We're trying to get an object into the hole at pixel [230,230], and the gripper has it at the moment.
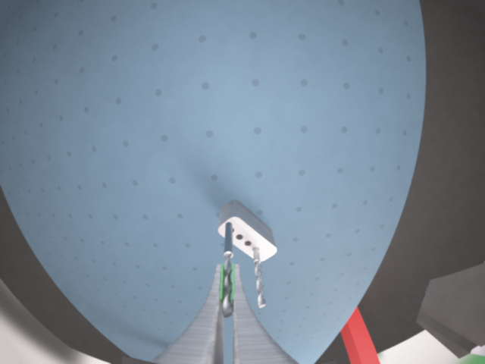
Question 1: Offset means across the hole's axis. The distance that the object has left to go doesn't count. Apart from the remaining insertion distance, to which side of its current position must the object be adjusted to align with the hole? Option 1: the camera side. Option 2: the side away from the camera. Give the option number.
2

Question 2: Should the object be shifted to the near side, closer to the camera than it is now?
No

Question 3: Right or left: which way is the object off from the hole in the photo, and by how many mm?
Left, 1.4 mm

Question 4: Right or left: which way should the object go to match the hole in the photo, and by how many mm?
Right, 1.4 mm

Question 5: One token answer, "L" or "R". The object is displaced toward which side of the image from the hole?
L

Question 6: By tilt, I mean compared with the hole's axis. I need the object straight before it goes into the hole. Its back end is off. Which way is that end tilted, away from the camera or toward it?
Toward the camera.

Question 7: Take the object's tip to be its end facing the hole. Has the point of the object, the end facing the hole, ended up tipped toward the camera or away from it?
Away from it

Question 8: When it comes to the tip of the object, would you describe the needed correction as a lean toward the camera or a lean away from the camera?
Toward
